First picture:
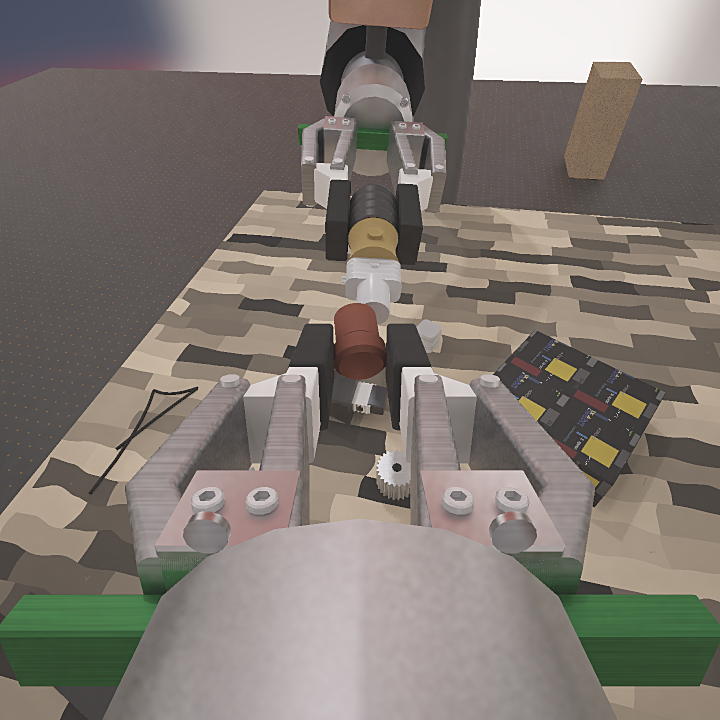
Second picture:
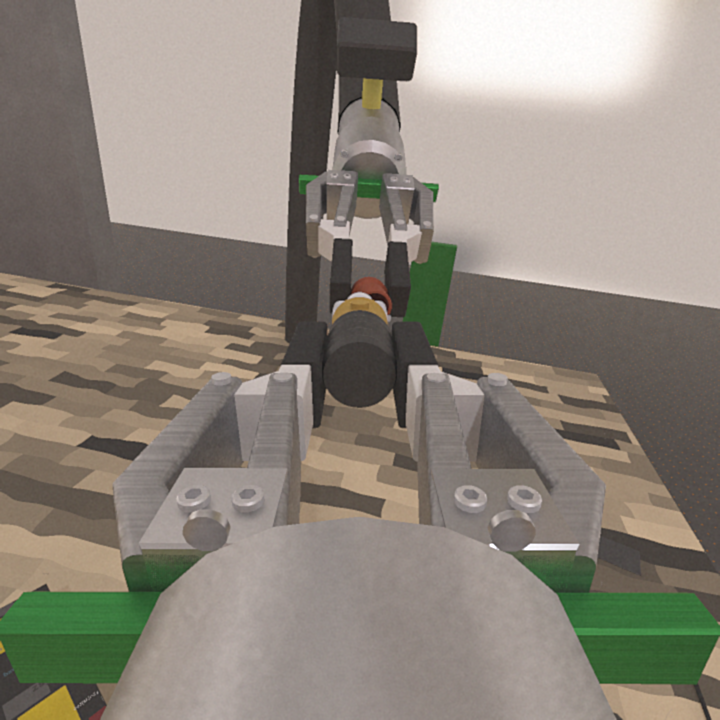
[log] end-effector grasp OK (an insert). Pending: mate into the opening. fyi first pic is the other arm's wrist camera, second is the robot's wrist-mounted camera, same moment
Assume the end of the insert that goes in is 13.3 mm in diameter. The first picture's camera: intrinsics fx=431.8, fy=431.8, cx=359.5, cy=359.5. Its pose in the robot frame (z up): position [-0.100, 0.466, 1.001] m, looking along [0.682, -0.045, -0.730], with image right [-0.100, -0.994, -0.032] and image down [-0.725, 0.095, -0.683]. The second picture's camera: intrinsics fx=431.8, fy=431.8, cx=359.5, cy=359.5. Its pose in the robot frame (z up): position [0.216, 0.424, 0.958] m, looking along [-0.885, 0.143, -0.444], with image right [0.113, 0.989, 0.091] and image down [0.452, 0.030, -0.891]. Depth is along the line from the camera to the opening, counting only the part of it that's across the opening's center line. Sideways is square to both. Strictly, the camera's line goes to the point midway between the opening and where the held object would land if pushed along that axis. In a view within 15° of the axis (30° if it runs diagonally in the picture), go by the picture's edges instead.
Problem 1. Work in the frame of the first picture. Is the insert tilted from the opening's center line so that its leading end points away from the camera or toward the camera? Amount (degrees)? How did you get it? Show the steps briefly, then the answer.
Leading end at [373, 313]
50 mm back along its center line: [373, 236]
If it were straight, that would be at [360, 236]
The difference has a component of 1.4 px away from the camera
At about 1.84 px/mm, that's 1.4 / 1.84 = 0.8 mm
Its back end leans asin(0.8 / 50) = 1° that way, so its leading end points toward the camera
Answer: 1° toward
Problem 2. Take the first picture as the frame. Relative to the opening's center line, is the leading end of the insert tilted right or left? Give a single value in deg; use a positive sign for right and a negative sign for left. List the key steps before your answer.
Leading end at [373, 313]
50 mm back along its center line: [373, 236]
If it were straight, that would be at [360, 236]
The difference has a component of 13.0 px right
At about 2.18 px/mm, that's 13.0 / 2.18 = 6.0 mm
Its back end leans asin(6.0 / 50) = 7° that way, so its leading end points left
Answer: -7
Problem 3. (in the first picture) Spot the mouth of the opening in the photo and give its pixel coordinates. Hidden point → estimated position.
[354, 317]
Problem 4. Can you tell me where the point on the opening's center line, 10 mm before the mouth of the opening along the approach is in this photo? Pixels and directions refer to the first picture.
[352, 299]
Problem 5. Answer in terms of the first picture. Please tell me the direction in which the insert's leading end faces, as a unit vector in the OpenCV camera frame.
[-0.02, 0.78, -0.63]
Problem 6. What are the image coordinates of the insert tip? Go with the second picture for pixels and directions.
[359, 306]
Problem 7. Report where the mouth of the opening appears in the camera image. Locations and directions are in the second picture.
[374, 306]
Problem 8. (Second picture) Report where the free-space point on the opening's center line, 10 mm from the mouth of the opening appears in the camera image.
[378, 313]
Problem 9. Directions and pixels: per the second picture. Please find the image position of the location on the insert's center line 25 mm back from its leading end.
[359, 322]
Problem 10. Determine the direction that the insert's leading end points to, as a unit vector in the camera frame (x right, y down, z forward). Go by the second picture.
[0.00, -0.38, 0.92]
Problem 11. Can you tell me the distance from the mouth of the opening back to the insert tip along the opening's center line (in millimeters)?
0.9
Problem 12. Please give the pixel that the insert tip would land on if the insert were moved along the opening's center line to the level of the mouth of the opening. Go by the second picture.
[359, 305]
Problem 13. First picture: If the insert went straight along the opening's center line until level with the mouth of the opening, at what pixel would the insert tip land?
[373, 315]
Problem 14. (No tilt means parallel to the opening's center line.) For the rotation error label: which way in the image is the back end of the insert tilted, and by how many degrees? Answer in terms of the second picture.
Left, 6°
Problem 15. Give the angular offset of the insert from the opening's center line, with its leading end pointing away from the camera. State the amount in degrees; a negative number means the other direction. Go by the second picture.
3
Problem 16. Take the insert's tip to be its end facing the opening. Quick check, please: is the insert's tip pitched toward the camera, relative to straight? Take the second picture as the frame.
No
